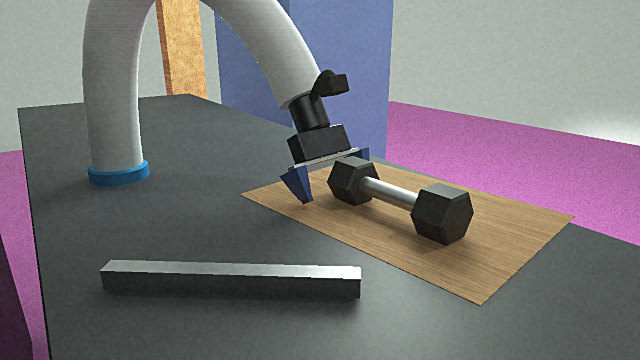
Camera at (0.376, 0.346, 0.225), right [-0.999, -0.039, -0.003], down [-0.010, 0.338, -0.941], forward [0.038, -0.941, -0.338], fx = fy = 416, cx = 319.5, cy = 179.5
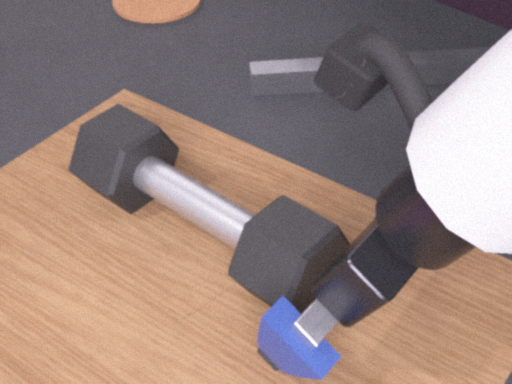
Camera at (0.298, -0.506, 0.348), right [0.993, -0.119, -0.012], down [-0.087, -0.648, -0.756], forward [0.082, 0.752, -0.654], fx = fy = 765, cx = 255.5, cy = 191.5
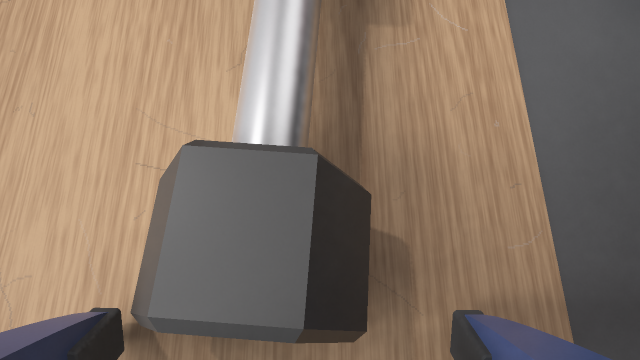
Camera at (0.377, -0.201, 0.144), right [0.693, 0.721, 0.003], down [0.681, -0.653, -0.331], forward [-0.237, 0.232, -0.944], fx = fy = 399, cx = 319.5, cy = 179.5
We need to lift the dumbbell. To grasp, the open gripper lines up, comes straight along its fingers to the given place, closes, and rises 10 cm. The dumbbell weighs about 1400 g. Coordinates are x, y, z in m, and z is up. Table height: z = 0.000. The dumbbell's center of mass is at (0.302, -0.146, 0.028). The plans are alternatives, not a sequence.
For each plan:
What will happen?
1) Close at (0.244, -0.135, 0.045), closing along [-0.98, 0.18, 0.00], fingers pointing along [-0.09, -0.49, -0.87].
It slips out of the fingers as they lift.
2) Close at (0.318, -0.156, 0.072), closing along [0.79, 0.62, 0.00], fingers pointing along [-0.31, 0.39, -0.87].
The fingers miss it, and close on air.
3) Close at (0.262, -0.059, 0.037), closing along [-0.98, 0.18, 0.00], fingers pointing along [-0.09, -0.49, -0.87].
It slips out of the fingers as they lift.
